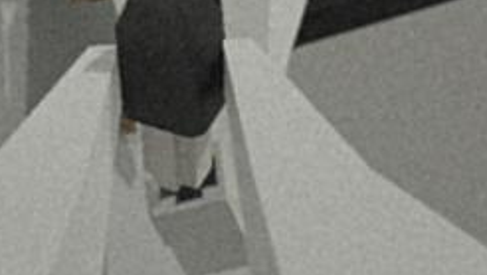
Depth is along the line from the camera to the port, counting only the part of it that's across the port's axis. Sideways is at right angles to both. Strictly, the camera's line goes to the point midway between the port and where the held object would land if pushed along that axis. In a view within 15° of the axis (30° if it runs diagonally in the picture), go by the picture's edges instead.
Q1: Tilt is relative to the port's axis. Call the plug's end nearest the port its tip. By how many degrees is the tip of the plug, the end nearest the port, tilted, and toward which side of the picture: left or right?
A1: 17.3° to the left
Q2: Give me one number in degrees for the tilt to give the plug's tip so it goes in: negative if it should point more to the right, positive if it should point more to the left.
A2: -17.3°
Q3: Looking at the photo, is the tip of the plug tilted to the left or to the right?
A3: To the left.
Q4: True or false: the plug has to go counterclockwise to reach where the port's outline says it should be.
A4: True.
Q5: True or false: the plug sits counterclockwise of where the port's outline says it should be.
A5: False.
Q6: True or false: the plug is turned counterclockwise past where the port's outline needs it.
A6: False
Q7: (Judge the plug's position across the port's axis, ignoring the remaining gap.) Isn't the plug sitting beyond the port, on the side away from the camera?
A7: No
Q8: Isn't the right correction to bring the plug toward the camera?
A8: No
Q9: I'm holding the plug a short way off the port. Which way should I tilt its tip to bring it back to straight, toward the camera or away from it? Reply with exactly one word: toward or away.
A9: away
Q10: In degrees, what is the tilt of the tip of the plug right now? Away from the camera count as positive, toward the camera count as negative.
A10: -2.5°
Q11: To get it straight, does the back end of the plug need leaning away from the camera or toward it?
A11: Toward the camera
